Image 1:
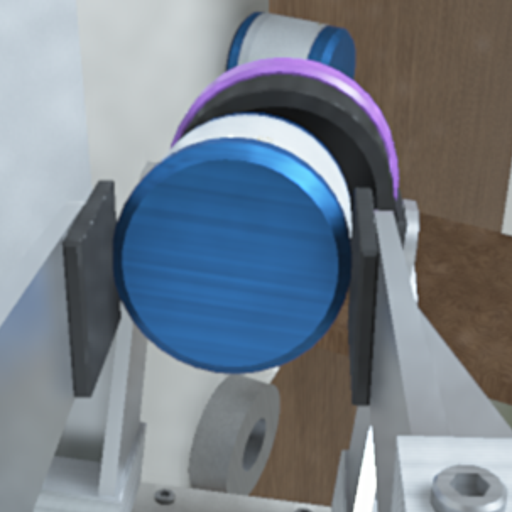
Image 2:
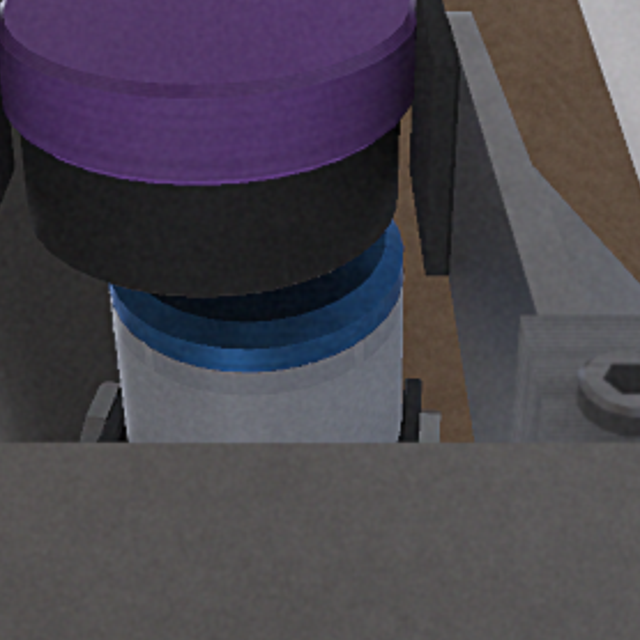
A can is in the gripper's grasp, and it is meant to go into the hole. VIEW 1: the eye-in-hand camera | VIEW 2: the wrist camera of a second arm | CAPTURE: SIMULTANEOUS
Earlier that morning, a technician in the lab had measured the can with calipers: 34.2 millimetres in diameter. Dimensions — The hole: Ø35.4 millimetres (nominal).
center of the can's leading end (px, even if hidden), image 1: (251, 209)
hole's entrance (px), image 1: (278, 203)
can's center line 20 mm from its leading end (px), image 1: (240, 239)
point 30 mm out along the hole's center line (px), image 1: (269, 264)
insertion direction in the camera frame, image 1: [0.01, -0.33, 0.94]
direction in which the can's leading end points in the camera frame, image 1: [0.02, -0.24, 0.97]
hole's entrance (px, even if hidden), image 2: (214, 193)
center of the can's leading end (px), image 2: (255, 235)
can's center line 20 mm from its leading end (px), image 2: (261, 366)
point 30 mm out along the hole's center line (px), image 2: (221, 405)
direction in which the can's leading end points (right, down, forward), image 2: [-0.02, -0.87, -0.49]
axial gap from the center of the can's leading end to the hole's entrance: 5.5 mm
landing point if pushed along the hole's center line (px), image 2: (254, 194)
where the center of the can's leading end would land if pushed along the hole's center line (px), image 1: (253, 200)
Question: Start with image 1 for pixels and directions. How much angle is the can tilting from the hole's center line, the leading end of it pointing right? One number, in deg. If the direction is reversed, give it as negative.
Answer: 2
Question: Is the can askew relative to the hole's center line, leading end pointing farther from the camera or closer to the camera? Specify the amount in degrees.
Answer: 5° farther
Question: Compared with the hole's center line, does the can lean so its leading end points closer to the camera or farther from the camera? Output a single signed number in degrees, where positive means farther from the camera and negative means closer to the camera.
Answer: 5
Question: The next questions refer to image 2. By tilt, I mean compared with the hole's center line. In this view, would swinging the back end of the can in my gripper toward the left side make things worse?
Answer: No
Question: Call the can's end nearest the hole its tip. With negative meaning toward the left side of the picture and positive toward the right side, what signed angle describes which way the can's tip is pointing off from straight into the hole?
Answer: -2°
